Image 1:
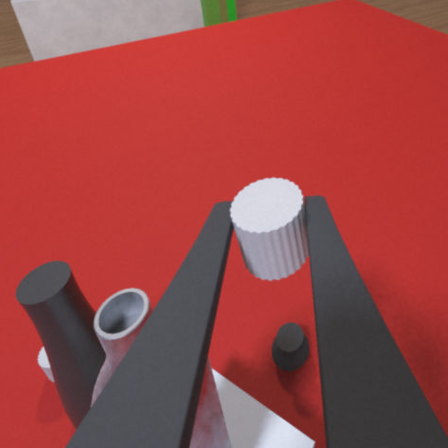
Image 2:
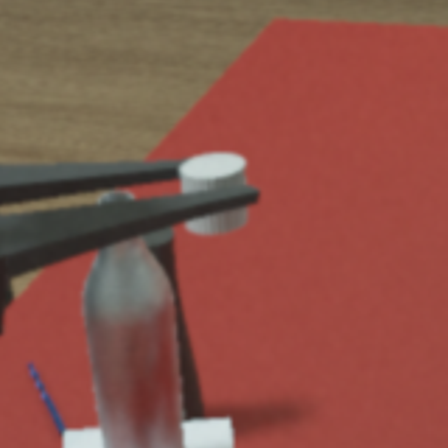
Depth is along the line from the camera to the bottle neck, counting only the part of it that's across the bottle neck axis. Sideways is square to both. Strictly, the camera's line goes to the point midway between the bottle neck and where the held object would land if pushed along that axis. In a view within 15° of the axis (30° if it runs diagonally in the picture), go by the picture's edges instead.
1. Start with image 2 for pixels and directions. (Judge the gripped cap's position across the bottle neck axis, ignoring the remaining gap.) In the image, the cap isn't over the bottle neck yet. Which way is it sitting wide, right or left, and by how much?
Right, 30.7 mm

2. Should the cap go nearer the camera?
No

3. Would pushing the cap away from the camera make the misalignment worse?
No

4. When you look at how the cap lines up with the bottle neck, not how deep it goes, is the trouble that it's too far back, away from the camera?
No

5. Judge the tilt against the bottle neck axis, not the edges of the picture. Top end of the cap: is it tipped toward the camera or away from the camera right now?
away

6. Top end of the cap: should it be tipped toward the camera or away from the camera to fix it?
toward

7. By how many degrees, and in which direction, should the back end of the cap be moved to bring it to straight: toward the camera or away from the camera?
6°, toward the camera
